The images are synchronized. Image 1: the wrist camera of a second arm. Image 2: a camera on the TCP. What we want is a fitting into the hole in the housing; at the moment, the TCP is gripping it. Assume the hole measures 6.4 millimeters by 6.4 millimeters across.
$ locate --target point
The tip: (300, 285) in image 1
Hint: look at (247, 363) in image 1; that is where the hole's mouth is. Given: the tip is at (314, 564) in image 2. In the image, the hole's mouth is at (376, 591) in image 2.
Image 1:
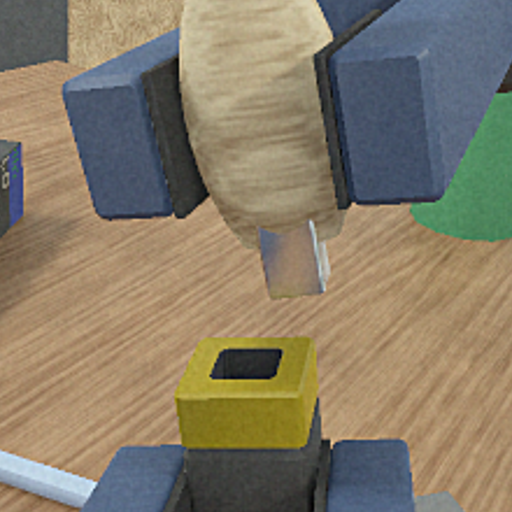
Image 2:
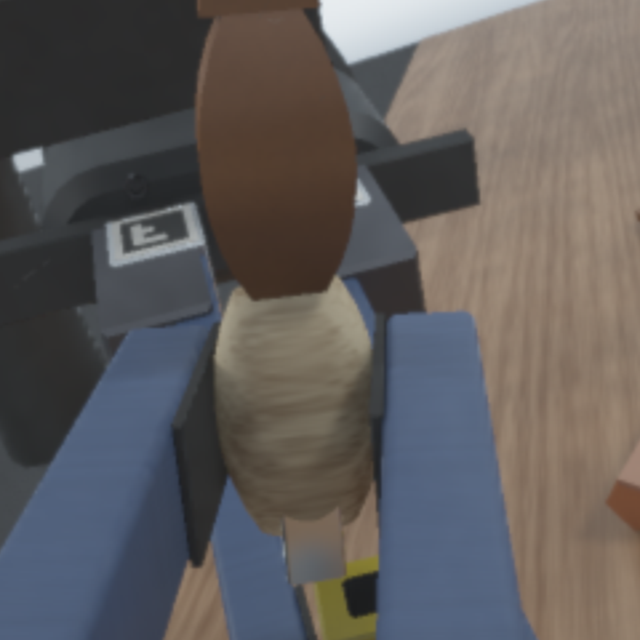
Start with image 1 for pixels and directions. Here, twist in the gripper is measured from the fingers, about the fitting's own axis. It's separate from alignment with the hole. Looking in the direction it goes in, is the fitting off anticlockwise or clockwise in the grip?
anticlockwise
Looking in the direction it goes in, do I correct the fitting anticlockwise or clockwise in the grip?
clockwise
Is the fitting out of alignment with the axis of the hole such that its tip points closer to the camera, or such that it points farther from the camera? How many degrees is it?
Closer, 1 degree
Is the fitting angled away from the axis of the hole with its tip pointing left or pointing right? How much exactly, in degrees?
Right, 6 degrees
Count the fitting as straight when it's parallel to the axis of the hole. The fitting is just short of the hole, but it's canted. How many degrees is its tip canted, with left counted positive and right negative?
-6°
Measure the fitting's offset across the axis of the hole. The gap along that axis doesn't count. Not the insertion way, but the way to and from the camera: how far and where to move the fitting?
2.1 mm closer to the camera
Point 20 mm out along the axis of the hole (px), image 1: (225, 165)
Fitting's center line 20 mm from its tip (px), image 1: (261, 79)
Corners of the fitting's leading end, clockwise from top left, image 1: (276, 277), (330, 270), (325, 294), (268, 300)
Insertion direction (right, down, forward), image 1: [0.05, 0.89, 0.46]
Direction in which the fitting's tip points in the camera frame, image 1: [0.15, 0.88, 0.45]
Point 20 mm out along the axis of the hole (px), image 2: (341, 416)
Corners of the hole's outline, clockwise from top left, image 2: (341, 579), (401, 564), (413, 603), (350, 619)
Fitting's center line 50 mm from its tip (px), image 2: (261, 38)
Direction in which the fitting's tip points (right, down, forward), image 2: [0.07, 0.95, 0.30]
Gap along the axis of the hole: 6.9 mm
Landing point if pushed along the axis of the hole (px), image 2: (327, 624)
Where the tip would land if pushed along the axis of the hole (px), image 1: (305, 348)
